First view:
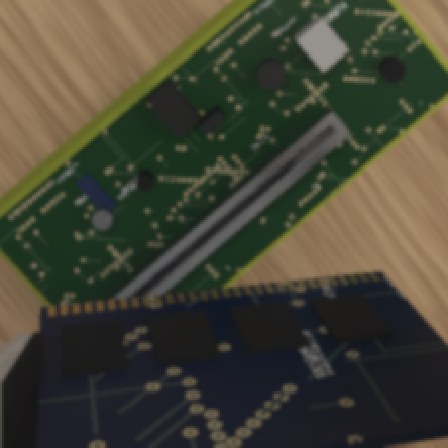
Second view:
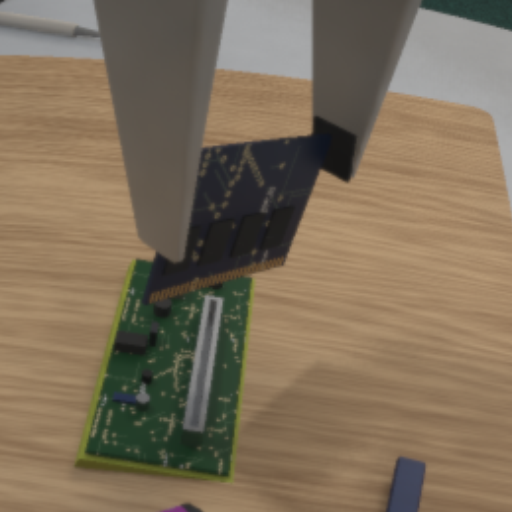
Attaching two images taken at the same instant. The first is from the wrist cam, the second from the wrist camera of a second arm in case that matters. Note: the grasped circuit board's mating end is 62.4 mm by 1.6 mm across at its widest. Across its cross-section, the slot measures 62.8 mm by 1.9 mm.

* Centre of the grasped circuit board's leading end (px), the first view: (219, 291)
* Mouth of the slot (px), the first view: (223, 223)
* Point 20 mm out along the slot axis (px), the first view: (224, 258)
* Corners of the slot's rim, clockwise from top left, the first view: (113, 312), (328, 128), (333, 134), (118, 318)
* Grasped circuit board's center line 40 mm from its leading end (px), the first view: (274, 417)
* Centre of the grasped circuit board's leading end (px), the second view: (217, 282)
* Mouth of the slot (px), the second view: (204, 358)
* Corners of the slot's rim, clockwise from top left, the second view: (210, 301), (216, 302), (197, 424), (191, 423)
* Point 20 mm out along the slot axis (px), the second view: (212, 311)
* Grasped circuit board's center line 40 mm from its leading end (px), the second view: (256, 167)
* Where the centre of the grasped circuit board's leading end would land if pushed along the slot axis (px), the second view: (203, 361)
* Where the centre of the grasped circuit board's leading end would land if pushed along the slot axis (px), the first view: (218, 227)
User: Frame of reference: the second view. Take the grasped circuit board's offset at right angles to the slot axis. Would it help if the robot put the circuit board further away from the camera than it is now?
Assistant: Yes
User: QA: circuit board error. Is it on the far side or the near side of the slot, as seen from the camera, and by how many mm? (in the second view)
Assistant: Near side, 1.4 mm
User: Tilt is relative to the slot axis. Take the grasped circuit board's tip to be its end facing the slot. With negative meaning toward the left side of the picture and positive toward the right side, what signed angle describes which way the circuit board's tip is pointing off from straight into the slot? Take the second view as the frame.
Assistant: -7°
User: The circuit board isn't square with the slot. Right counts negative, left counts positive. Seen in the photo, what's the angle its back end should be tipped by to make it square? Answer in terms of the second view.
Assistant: 7°
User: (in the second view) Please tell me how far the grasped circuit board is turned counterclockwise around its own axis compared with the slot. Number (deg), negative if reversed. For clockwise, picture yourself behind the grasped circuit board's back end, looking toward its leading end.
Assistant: -40
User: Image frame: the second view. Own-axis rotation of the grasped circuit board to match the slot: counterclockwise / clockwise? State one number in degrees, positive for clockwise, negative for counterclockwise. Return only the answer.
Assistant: -40
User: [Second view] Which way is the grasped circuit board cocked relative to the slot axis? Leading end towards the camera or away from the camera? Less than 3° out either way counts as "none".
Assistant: Towards
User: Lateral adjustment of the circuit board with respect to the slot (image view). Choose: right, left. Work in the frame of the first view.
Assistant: Right
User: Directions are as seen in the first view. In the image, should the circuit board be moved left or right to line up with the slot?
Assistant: Right
